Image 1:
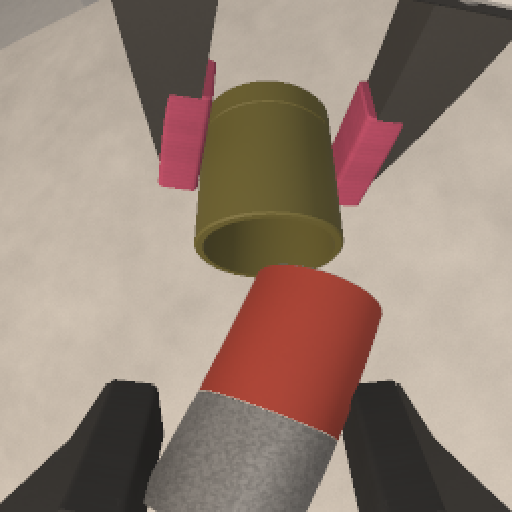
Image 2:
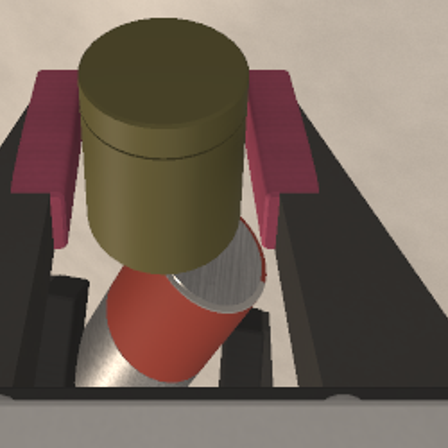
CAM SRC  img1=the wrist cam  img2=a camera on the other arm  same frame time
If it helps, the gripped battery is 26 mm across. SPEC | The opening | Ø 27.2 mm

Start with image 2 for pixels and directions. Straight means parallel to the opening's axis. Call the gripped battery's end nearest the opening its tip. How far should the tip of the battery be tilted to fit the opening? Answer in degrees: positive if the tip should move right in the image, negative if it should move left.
-22.9°
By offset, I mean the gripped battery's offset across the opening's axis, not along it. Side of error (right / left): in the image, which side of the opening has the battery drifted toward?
Right
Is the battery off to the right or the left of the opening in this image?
The right
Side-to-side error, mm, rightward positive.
9.7 mm
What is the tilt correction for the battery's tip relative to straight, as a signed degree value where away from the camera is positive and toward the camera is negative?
+2.5°
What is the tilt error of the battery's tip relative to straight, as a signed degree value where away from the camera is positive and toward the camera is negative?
-2.5°
